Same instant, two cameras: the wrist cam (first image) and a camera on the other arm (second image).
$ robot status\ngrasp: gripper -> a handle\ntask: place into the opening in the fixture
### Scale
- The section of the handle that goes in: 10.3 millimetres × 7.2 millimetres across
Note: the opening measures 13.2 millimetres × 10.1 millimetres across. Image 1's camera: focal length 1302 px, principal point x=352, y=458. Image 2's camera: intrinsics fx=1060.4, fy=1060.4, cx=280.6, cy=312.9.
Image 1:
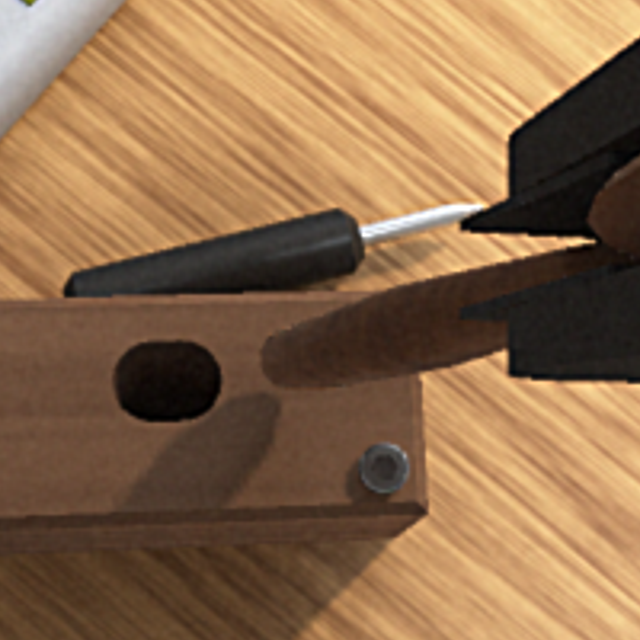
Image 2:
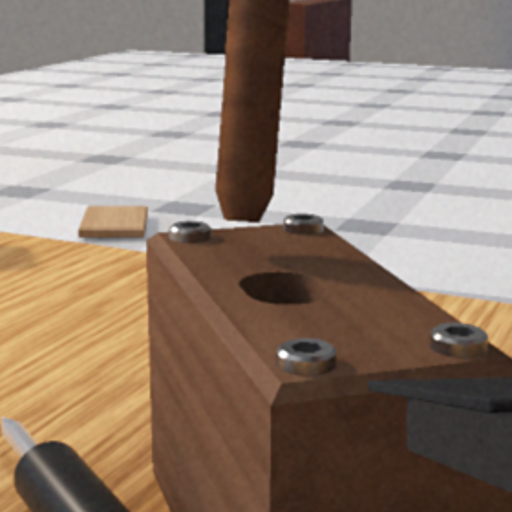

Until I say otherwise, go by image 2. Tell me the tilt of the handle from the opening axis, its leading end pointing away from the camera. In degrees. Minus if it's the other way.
-15
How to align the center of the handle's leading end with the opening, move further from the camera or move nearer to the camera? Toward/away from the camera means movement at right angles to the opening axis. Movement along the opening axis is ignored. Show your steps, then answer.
Image 2: leading end at x=241, y=222, opening at x=282, y=287
Image 1: leading end at x=294, y=362, opening at x=167, y=380
Let g be the gap along the axis, d the offset away from image 2's camera, and s the offset to the right in image 2
s ≈ -5.4 mm
In image 2 it looks 8.8 mm out along the axis: 0.95 g + 0.31 d + 0.01 s = 8.8
In image 1 it looks 15.0 mm across the axis (right is positive): 0.84 d - 0.54 s = 15.0
Solving: g = 4.6 mm, d = 14.4 mm
=> Nearer
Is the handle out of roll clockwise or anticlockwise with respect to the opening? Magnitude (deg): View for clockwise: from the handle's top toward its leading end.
1 degree clockwise
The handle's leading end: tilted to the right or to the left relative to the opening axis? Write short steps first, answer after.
Leading end at x=241, y=222
20 mm back along its center line: x=253, y=72
If it were straight, that would be at x=242, y=71
The difference has a component of 11.1 px to the right
At about 7.6 px/mm, that's 11.1 / 7.6 = 1.5 mm
Its top leans asin(1.5 / 20) = 4° that way, so its leading end points to the left
=> Left
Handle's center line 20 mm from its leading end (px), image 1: x=344, y=348
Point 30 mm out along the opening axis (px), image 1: x=147, y=320
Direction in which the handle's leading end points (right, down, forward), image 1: [-0.30, 0.00, 0.95]
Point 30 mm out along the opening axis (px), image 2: x=286, y=39
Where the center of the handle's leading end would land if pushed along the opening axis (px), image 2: x=241, y=254
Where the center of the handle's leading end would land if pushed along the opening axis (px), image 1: x=293, y=370
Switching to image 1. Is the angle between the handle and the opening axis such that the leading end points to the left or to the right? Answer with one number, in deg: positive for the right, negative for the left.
-13
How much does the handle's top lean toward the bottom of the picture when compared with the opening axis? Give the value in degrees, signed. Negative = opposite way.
8
